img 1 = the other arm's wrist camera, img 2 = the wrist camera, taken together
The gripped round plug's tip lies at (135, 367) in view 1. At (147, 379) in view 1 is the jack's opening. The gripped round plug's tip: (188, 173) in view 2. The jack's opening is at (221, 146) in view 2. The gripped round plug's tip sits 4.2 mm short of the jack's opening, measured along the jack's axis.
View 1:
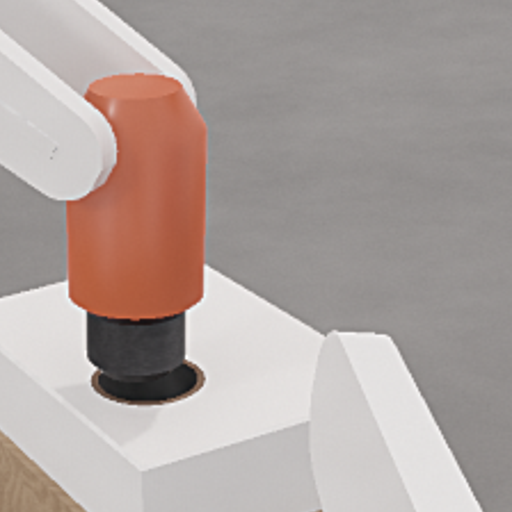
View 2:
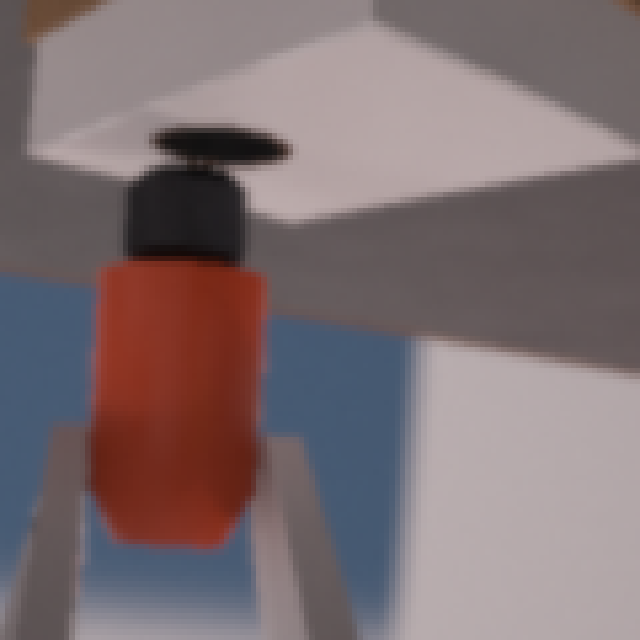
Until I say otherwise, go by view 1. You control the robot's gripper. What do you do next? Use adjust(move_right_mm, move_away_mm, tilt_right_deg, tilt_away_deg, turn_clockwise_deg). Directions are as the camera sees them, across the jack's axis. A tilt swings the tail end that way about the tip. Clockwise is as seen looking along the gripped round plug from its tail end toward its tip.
adjust(1.9, 3.8, -2, -1, 0)
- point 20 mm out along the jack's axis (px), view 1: (143, 273)
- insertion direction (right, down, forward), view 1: [0.10, 0.91, 0.41]
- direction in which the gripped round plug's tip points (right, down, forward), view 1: [0.06, 0.91, 0.40]
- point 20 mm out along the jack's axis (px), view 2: (210, 291)
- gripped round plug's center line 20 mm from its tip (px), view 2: (180, 320)
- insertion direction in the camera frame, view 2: [0.09, -0.99, 0.05]
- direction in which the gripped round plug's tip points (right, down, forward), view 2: [0.06, -1.00, 0.03]
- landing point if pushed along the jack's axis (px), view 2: (190, 144)
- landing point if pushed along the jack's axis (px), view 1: (136, 389)

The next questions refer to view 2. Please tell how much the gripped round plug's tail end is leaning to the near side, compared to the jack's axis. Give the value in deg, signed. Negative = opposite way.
-1

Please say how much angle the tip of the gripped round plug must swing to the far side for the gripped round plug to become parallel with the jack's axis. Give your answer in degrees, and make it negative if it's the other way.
1
